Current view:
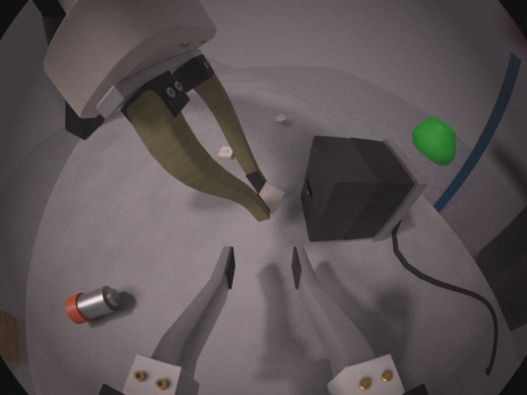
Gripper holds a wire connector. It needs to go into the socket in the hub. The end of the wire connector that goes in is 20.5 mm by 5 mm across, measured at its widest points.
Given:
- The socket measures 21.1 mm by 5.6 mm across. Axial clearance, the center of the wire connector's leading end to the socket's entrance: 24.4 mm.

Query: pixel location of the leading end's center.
(279, 203)
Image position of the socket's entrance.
(309, 187)
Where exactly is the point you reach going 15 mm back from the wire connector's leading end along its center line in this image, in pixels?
(262, 194)
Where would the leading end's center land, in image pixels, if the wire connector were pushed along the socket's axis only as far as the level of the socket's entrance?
(309, 203)
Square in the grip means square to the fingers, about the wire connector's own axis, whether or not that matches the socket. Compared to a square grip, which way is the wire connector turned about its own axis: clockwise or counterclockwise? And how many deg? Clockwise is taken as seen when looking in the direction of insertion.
Clockwise, 18°
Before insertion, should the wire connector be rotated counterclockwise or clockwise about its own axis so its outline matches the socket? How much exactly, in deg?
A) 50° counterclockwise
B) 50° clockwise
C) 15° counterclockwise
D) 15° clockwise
C
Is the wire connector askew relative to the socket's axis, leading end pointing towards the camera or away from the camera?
Towards
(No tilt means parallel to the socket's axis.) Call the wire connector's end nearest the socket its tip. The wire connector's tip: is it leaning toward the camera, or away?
toward
